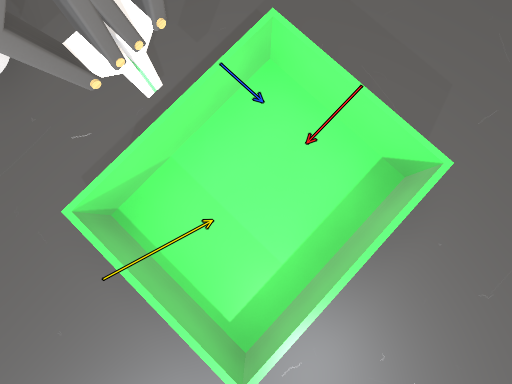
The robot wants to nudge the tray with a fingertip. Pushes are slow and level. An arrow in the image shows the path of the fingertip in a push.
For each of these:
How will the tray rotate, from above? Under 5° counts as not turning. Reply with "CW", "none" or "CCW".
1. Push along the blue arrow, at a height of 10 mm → CW
